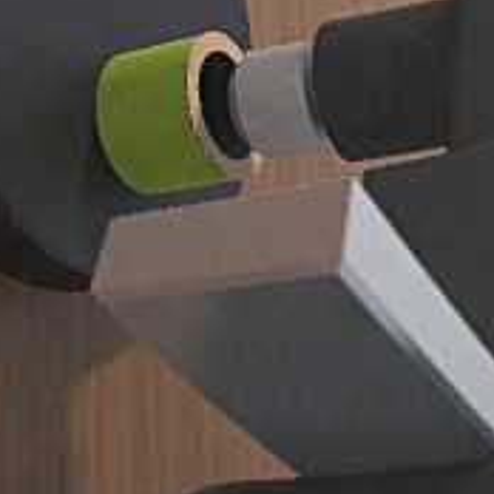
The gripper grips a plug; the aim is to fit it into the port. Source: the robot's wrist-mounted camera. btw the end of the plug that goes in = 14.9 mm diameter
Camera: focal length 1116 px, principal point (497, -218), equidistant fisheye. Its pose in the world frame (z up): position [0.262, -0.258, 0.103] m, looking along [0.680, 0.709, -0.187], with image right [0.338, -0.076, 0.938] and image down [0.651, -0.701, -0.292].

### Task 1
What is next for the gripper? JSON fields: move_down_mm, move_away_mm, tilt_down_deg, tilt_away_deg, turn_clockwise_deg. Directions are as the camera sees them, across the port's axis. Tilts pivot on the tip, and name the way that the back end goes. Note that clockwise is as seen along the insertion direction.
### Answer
{"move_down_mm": -0.7, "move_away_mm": 0.7, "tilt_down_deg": -3, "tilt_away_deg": -3, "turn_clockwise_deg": 0}

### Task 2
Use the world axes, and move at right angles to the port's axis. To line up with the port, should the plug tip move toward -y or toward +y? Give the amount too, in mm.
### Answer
+y, 1.0 mm

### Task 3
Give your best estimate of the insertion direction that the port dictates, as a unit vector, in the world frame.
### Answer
[0.00, 0.00, -1.00]

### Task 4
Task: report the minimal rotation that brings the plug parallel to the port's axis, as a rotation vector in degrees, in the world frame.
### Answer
[-1, -4, 0]

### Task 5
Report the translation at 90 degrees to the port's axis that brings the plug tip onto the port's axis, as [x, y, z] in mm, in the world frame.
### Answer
[0.2, 1.0, 0.0]
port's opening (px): (228, 105)
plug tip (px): (245, 107)
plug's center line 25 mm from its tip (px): (420, 77)
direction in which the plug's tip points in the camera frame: [-0.96, 0.23, 0.15]
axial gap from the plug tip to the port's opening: 3.0 mm
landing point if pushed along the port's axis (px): (227, 111)
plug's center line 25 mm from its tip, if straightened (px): (415, 68)
